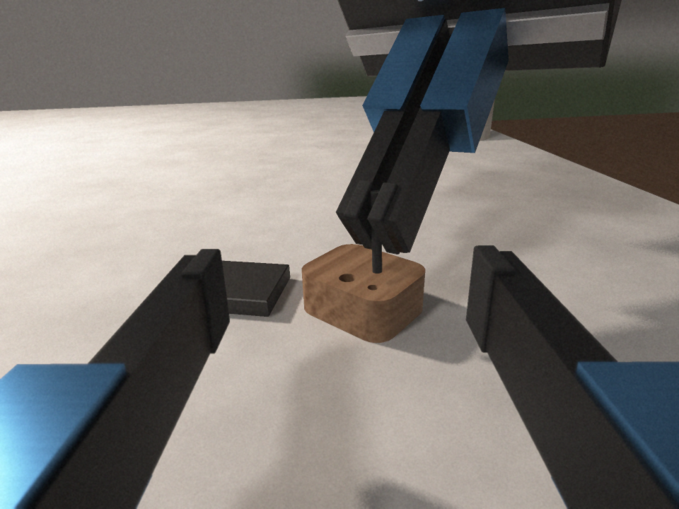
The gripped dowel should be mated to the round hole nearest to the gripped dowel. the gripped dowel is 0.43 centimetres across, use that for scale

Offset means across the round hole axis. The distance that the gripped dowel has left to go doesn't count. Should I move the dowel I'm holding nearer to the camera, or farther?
I should move it farther.
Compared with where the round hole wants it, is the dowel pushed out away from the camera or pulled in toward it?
Pulled in
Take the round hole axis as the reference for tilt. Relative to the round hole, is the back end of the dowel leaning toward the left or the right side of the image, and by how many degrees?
Toward the left side, 2 degrees
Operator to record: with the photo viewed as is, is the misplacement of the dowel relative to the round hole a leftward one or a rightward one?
Rightward
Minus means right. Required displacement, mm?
2 mm
